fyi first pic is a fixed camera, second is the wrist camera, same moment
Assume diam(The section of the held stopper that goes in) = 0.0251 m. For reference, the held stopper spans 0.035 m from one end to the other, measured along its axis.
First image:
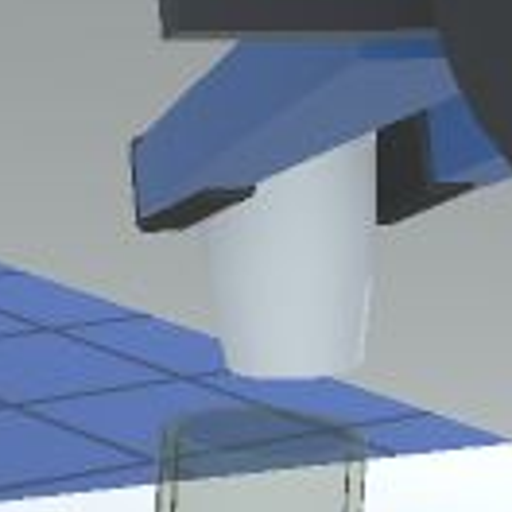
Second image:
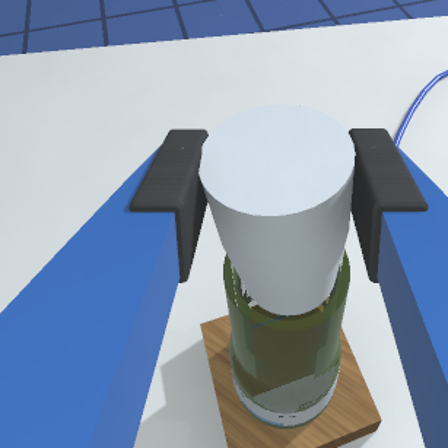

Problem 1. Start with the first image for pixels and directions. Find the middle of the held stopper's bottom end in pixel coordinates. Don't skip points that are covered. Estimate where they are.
(294, 364)
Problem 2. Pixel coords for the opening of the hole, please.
(264, 432)
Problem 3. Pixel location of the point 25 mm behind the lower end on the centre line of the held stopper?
(287, 195)
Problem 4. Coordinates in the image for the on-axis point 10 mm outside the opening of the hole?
(268, 367)
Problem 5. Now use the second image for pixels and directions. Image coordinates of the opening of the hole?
(286, 266)
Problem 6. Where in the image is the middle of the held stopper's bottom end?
(289, 271)
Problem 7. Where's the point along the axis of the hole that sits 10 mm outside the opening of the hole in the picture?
(287, 244)
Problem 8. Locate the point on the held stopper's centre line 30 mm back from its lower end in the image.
(278, 173)
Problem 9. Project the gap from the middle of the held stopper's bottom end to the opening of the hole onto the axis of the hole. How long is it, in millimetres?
12.6 mm
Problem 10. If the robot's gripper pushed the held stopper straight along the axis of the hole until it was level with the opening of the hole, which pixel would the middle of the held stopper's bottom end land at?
(288, 298)
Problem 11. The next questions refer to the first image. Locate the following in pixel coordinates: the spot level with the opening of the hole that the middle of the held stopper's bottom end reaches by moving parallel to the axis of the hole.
(288, 447)
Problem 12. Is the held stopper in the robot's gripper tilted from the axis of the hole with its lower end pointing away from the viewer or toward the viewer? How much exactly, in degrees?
Toward, 2°
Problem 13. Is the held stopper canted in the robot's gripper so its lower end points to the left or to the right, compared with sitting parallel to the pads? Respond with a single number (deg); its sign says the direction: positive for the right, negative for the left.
5
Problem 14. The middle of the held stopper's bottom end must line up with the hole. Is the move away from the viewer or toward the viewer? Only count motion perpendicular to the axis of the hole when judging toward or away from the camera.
Away
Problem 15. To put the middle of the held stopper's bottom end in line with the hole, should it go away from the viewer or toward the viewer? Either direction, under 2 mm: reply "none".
Away
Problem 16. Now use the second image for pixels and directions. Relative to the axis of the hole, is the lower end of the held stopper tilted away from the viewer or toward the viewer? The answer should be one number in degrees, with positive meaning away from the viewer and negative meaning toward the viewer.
-4
